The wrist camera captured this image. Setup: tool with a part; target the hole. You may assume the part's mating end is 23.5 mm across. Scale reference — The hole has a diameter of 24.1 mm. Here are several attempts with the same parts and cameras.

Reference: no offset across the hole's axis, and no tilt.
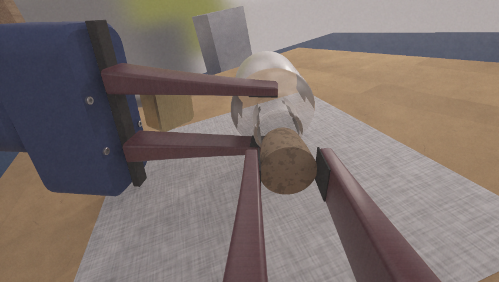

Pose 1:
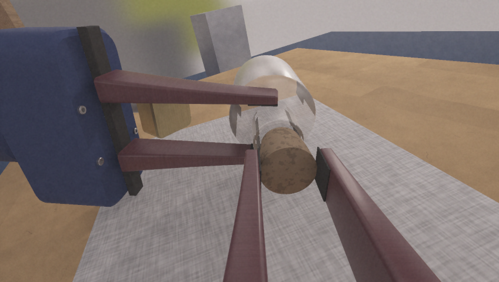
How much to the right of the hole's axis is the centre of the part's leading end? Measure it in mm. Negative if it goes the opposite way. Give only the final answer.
1

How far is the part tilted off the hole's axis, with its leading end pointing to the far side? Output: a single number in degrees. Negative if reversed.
-1

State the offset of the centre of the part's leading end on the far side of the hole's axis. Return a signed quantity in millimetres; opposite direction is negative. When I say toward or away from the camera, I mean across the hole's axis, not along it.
-3
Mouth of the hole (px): [278, 143]
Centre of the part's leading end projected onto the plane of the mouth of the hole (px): [278, 138]

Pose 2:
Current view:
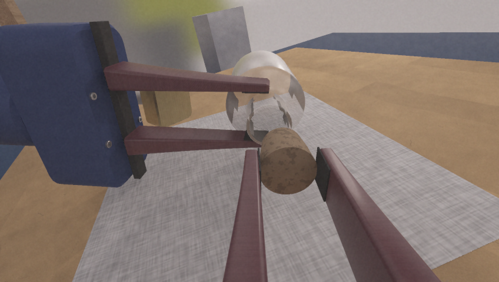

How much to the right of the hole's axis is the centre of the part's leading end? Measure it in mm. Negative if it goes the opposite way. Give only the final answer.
4

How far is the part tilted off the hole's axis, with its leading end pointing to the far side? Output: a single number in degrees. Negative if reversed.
0

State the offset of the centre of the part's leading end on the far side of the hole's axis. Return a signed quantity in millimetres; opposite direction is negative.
0
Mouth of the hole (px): [269, 126]
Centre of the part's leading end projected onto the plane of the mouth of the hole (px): [276, 124]

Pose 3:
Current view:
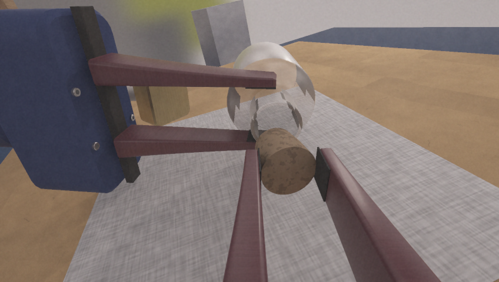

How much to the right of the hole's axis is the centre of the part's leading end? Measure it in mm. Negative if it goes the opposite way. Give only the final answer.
-3

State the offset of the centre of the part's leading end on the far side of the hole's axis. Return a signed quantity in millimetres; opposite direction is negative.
6
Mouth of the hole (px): [276, 126]
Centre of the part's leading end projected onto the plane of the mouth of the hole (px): [272, 137]

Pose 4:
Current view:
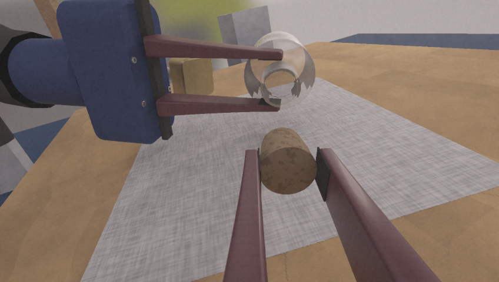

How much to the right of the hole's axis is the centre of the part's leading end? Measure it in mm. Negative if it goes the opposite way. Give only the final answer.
-2

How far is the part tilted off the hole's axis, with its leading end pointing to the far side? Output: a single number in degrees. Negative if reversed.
-1

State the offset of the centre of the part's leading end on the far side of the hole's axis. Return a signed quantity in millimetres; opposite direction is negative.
13
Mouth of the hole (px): [280, 88]
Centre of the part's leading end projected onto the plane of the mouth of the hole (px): [278, 106]
